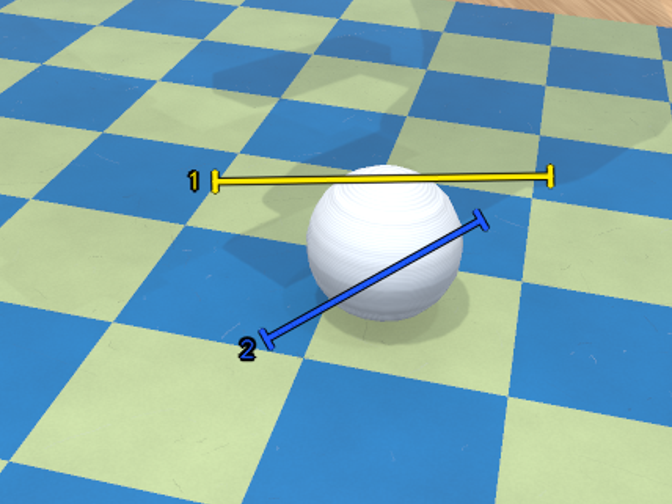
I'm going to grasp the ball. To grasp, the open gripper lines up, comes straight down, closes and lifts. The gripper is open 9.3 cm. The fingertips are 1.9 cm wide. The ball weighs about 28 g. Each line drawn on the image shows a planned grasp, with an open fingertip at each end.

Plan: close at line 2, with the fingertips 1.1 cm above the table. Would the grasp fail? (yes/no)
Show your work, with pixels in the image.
Open fingertips: (266, 339) and (481, 220)
Way in: clear.
The fingers overlap it by 3.3 cm from their tips.
Width at the pads: 4.3 cm
Once gripped, the pads press on it head-on.
Weight: about 28 g
Center of mass: (384, 243), 0.1 cm horizontally from the middle of where it's gripped
The pads can hold that.
Answer: no
